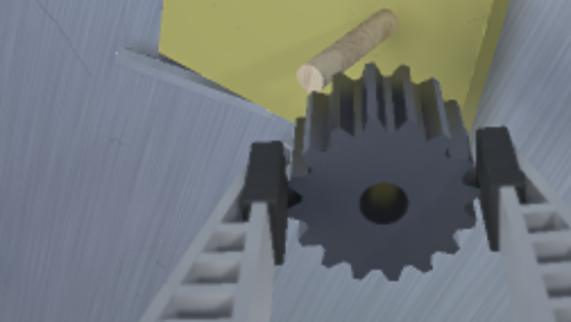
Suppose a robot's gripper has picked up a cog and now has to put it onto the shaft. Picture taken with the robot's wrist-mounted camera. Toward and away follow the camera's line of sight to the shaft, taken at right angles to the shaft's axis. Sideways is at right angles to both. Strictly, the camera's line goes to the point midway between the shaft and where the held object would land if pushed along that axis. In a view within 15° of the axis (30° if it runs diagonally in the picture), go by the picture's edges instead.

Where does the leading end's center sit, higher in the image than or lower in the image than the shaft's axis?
lower
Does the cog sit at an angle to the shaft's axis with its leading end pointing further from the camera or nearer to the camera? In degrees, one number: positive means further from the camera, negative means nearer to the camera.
23.1
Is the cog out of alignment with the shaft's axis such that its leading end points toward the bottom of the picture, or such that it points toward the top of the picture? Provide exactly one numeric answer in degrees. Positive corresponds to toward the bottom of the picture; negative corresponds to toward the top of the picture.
-20.1
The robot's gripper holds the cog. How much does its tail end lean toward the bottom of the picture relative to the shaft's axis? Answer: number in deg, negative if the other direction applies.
20.1
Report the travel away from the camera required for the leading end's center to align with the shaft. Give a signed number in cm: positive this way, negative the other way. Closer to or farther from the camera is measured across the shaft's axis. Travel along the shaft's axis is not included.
1.5
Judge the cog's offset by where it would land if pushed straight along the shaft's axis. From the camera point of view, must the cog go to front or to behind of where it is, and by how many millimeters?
To behind, 15 mm
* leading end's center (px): [379, 141]
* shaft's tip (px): [310, 78]
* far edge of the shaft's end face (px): [301, 86]
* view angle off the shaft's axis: 41.5 degrees
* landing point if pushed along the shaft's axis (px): [412, 111]
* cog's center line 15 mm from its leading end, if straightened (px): [338, 180]
